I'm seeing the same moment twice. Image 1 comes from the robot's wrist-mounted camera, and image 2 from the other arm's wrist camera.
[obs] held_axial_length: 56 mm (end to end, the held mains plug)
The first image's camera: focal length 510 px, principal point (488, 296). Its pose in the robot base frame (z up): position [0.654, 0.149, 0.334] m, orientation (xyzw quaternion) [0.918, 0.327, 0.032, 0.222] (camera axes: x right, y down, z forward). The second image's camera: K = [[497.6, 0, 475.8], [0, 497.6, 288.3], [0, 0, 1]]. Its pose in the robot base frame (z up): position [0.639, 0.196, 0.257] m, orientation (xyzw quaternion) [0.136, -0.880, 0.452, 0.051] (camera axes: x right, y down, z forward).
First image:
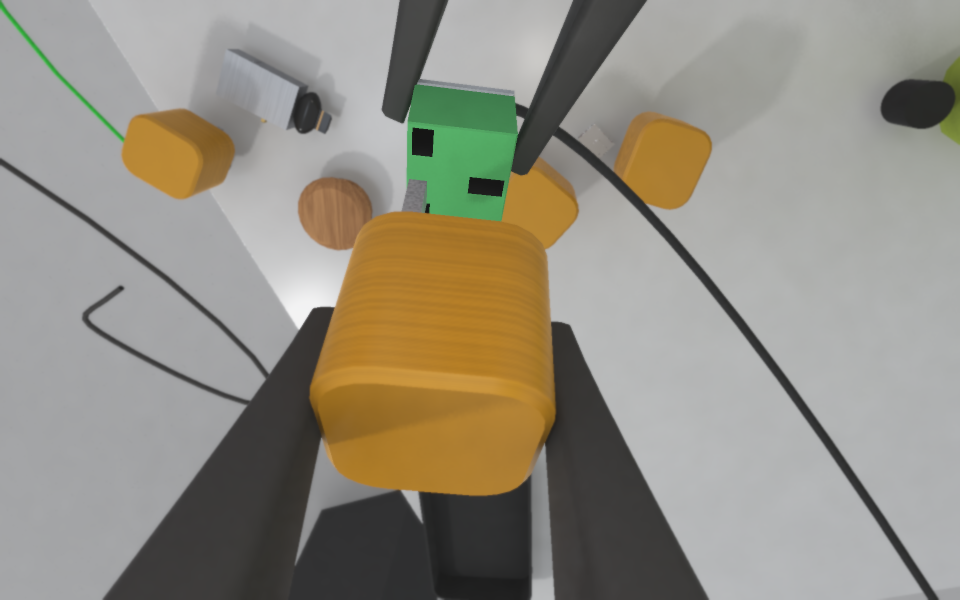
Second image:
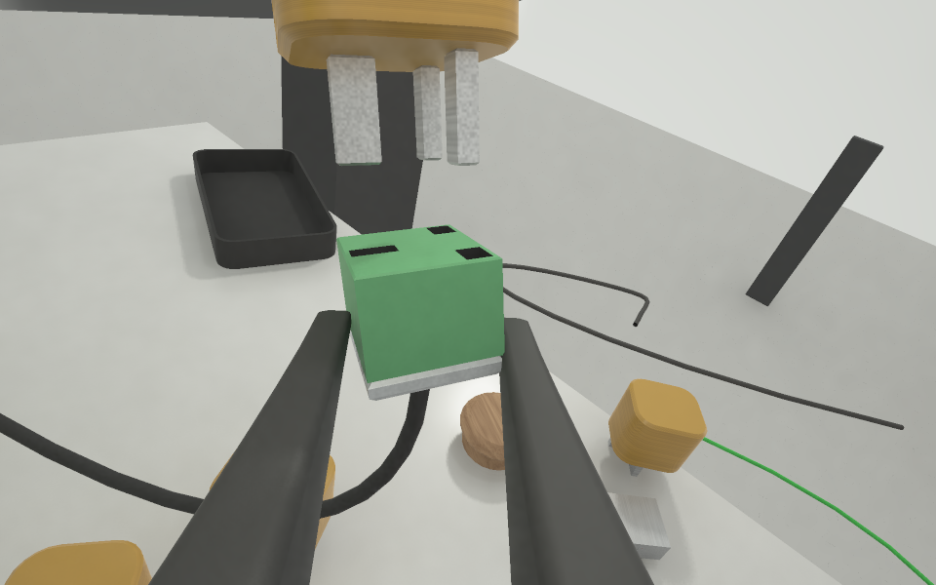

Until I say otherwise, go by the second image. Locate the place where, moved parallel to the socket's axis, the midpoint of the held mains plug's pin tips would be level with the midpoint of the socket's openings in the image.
(405, 243)
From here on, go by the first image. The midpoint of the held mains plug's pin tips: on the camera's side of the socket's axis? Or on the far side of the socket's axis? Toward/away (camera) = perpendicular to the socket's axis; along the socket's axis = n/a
Far side
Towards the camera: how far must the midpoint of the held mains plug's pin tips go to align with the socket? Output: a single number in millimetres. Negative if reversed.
2.3
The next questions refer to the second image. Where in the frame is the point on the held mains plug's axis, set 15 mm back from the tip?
(393, 80)
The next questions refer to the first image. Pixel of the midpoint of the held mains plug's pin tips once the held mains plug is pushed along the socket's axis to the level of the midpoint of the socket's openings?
(459, 191)
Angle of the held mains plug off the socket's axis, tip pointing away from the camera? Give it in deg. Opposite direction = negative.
-2
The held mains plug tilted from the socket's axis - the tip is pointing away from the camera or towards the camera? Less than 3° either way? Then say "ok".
ok
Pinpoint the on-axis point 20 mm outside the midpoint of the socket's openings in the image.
(454, 233)
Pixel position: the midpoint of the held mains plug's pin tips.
(457, 230)
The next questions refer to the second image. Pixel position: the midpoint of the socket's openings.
(410, 246)
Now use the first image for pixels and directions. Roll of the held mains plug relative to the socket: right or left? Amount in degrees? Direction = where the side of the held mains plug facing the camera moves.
1° left
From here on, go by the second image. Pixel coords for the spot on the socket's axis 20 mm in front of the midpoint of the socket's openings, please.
(401, 143)
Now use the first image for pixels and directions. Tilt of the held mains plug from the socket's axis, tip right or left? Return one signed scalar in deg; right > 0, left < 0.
2
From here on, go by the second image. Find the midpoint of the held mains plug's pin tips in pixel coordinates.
(398, 163)
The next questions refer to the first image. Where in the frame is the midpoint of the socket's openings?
(457, 184)
